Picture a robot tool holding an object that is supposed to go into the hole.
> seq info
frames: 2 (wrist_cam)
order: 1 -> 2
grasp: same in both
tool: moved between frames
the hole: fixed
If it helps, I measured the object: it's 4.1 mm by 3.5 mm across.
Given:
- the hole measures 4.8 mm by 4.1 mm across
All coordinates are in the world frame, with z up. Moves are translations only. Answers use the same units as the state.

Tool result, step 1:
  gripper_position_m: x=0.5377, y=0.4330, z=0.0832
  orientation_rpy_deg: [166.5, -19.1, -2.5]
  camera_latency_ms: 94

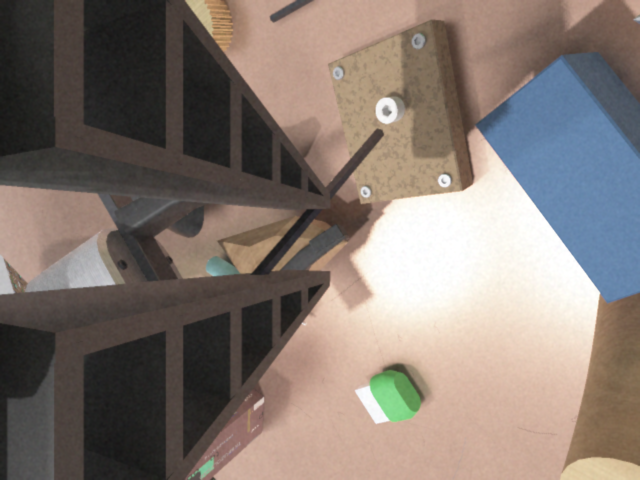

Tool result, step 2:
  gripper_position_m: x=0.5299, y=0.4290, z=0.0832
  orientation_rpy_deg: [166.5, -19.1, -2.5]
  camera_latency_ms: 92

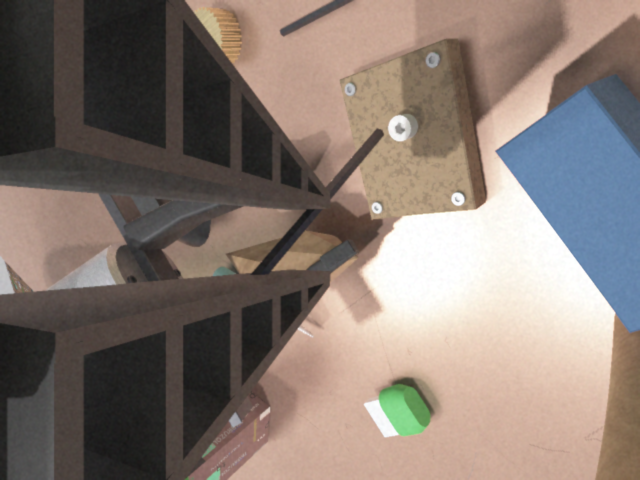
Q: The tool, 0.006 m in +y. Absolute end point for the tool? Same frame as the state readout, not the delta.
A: x=0.5299, y=0.4350, z=0.0832
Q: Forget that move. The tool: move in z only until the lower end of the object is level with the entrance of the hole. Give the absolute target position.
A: x=0.5299, y=0.4290, z=0.0639
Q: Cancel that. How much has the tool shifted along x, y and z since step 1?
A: x=-0.0078, y=-0.0040, z=0.0000
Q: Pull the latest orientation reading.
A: [166.5, -19.1, -2.5]
